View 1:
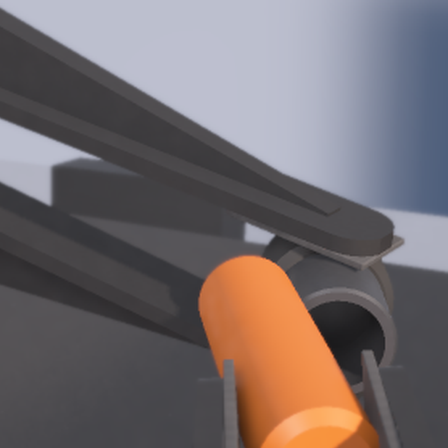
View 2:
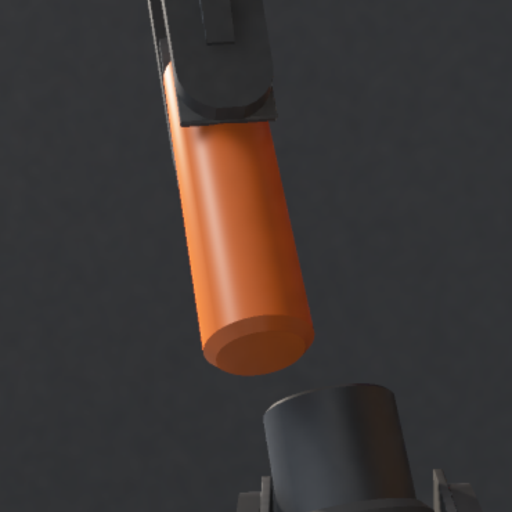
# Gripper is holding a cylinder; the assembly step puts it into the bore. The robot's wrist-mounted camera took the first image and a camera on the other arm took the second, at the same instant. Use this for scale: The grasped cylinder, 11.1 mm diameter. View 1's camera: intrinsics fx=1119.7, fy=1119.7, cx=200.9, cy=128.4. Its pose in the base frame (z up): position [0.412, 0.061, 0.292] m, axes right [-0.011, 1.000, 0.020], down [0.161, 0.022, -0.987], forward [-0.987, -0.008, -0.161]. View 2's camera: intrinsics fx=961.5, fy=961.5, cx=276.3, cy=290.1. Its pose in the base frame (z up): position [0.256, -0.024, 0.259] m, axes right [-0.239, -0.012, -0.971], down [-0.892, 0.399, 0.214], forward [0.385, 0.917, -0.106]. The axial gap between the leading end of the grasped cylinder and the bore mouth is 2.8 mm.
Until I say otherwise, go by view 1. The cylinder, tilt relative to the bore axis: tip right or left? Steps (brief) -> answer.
Tip at (244, 298)
30 mm back along its center line: (301, 424)
If it were straight, that would be at (253, 428)
The difference has a component of 48.0 px right
At about 11.1 px/mm, that's 48.0 / 11.1 = 4.3 mm
Its rear end leans asin(4.3 / 30) = 8° that way, so its tip points left
Answer: left
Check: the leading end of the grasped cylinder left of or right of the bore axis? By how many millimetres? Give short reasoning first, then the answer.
Tip at (244, 298), bore at (337, 344)
Gap along the axis ≈ 2.8 mm
Pushed straight in, it lands at (244, 288)
Its miss has a component of 83.5 px left
Scale that way ≈ 8.41 px/mm
Offset = 83.5 / 8.41 = 9.9 mm
Answer: left, 9.9 mm
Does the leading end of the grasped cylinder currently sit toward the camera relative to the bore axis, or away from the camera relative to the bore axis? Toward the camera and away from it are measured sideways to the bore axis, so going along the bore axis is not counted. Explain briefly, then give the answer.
View 1: tip at (244, 298), bore at (337, 344)
View 2: tip at (260, 354), bore at (328, 404)
Let g be the gap along the axis, d the offset away from view 1's camera, and s the offset to the right in view 1
s ≈ -9.9 mm
In view 1 it looks -7.5 mm out along the axis: 0.43 g + 0.9 d + 0.08 s = -7.5
In view 2 it looks 6.0 mm out along the axis: 0.96 g - 0.08 d - 0.26 s = 6.0
Solving: g = 2.8 mm, d = -8.8 mm
Answer: toward
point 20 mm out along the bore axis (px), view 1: (358, 428)
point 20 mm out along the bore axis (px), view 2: (297, 240)
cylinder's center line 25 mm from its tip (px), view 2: (225, 158)
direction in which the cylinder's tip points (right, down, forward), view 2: [0.17, 0.84, -0.52]
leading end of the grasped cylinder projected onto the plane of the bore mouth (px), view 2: (265, 380)
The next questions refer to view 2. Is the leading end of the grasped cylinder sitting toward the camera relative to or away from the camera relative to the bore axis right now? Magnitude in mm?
toward, 11.9 mm
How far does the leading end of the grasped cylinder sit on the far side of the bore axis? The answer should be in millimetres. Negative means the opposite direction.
-11.9
